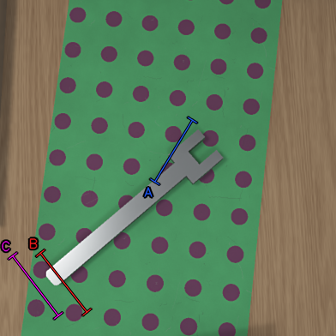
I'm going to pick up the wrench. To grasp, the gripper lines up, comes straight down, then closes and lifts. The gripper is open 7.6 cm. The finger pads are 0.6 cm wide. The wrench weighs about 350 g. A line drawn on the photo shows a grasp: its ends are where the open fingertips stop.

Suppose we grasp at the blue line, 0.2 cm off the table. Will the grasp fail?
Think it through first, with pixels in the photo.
Open fingertips: (154, 181) and (192, 120)
Way in: a finger hits the wrench at (156, 182).
Answer: Yes
